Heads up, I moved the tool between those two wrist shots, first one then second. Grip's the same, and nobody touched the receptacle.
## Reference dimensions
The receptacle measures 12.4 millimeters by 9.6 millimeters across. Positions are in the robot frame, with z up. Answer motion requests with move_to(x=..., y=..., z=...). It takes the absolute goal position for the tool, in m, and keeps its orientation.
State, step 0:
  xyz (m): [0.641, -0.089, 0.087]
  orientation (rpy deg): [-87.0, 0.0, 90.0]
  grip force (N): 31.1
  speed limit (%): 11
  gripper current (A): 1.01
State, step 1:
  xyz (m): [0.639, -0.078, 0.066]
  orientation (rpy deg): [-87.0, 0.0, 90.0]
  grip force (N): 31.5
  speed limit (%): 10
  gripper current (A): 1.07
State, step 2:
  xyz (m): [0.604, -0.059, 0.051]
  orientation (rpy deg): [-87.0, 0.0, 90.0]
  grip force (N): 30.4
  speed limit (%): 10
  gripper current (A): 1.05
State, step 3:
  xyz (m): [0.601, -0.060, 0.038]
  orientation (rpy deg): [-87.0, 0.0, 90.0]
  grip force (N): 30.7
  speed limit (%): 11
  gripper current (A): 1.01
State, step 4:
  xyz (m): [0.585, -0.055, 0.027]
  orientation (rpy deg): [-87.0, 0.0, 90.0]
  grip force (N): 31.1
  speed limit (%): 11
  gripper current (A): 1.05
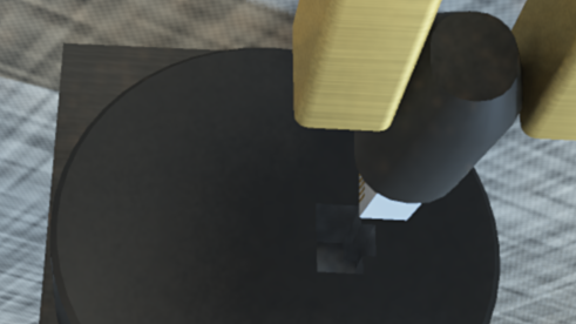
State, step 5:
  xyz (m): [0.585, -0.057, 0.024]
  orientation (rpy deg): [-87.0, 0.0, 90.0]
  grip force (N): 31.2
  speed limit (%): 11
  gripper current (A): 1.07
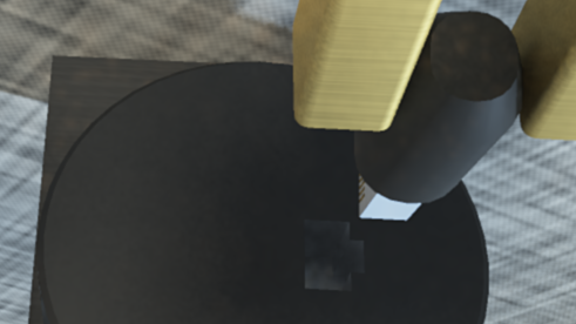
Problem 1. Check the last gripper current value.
1.07 A
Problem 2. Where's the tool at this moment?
[0.585, -0.057, 0.024]
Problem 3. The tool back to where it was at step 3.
move_to(x=0.601, y=-0.060, z=0.038)
